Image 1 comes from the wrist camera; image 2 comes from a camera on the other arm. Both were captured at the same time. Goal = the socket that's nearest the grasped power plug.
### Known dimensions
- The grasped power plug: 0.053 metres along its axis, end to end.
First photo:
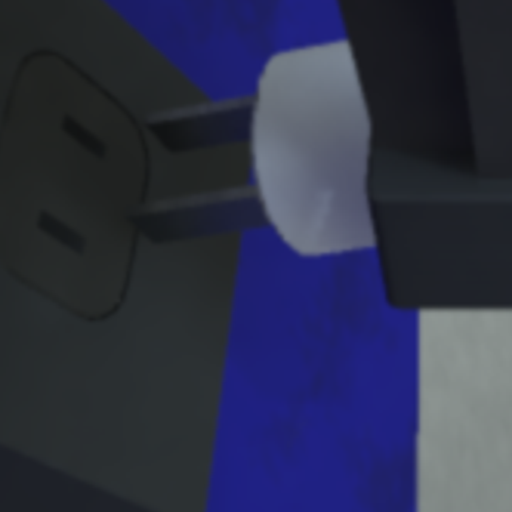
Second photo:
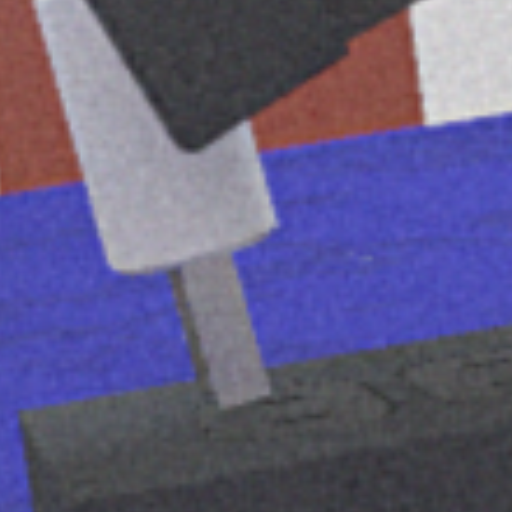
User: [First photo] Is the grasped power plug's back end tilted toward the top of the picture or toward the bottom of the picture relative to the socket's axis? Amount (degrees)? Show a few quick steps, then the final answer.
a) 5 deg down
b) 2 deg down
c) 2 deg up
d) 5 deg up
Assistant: Tip at [147, 179]
20 mm back along its center line: [304, 152]
If it were straight, that would be at [293, 137]
The difference has a component of 17.3 px toward the bottom of the picture
At about 8.9 px/mm, that's 17.3 / 8.9 = 1.9 mm
Its back end leans asin(1.9 / 20) = 5° that way, so its tip points toward the top of the picture
Answer: a
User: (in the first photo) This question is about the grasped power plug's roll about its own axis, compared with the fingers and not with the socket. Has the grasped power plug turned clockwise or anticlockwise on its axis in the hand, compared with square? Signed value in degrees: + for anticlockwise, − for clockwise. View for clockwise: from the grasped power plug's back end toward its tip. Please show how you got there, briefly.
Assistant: Across its tip, its midline runs from [136, 231] to [157, 129]
Square in the fingers, that would run from [136, 231] to [157, 129]
So it's rolled about 0°
Answer: 0
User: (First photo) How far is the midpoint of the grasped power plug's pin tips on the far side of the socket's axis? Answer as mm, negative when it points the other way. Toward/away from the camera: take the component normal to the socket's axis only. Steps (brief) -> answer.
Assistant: The first photo: tip at [147, 179], socket at [73, 183]
The second photo: tip at [235, 396], socket at [291, 409]
Let g be the gap along the axis, d the offset away from the first photo's camera, and s the offset downward in the first photo
s ≈ 1.8 mm
In the first photo it looks 7.9 mm out along the axis: 0.78 g + 0.63 d - 0.01 s = 7.9
In the second photo it looks 2.5 mm out along the axis: 0.98 g - 0.16 d + 0.13 s = 2.5
Solving: g = 3.6 mm, d = 8.1 mm
Answer: 8.1
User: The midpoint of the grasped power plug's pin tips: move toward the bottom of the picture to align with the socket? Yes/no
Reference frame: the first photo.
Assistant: No
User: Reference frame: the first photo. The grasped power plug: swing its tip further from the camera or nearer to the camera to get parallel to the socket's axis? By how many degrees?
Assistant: 5 deg further
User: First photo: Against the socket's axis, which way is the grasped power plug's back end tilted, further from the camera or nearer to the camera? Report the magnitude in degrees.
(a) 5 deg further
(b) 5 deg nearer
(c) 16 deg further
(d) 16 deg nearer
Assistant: a
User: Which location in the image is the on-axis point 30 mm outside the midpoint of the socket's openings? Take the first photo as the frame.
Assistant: [304, 117]
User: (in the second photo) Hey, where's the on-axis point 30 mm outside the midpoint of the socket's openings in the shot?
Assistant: [256, 168]
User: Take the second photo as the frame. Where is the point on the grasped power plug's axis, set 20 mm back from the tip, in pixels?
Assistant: [190, 237]
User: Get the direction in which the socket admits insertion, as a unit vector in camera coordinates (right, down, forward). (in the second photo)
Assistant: [0.14, 0.99, 0.04]
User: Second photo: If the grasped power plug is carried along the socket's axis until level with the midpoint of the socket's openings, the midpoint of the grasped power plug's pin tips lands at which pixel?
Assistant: [239, 425]
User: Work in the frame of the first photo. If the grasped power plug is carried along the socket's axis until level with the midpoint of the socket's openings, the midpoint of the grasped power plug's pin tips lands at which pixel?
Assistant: [122, 186]
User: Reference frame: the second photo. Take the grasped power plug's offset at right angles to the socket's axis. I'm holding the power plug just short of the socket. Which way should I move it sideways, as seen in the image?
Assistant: Right.
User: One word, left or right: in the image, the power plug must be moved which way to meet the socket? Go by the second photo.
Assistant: right
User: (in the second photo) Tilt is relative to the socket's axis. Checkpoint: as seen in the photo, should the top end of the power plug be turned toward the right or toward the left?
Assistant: right
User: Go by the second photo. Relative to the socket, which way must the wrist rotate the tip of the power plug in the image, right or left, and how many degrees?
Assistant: Left, 7 degrees
